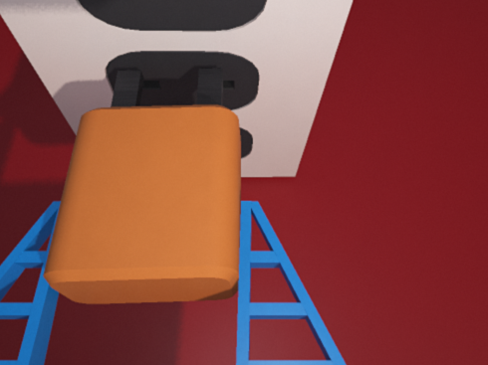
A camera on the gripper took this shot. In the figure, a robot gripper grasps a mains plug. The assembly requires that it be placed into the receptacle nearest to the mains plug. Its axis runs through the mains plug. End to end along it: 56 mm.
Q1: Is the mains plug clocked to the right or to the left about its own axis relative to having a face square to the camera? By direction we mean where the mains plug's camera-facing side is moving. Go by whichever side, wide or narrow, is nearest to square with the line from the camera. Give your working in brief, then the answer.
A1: Across its tip, its midline runs from [119, 73] to [222, 71]
Square to the camera, that would run from [118, 66] to [222, 77]
So it's rolled about 13° to the left
So: Left
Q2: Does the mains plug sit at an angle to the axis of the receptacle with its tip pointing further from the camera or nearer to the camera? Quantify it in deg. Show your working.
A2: If it were straight, the mains plug would be seen about 57° from end-on
It's seen about 54° from end-on
Its tail end leans 57 - 54 = 3° nearer to the camera, so its tip points further from the camera
So: 3 degrees further
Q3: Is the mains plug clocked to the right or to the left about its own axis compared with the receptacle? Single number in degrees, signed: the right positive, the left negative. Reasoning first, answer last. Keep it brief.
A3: Across its tip, its midline runs from [119, 73] to [222, 71]
Matched to the receptacle, that would run from [119, 71] to [222, 72]
So it's rolled about 4° to the left
So: -4
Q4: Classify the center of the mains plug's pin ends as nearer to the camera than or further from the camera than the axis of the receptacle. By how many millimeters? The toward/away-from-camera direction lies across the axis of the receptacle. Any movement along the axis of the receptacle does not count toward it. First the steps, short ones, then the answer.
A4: Tip at [171, 72], receptacle at [184, 85]
Gap along the axis ≈ 2.2 mm
Pushed straight in, it lands at [172, 65]
Its miss has a component of 18.7 px nearer to the camera
Scale that way ≈ 1.85 px/mm
Offset = 18.7 / 1.85 = 10.1 mm
So: 10.1 mm nearer
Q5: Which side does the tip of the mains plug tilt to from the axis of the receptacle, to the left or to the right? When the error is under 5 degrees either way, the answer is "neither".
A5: neither
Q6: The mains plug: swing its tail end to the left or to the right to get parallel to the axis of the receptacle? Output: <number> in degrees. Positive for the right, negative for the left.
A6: +1
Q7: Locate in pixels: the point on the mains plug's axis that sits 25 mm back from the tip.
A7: [162, 154]
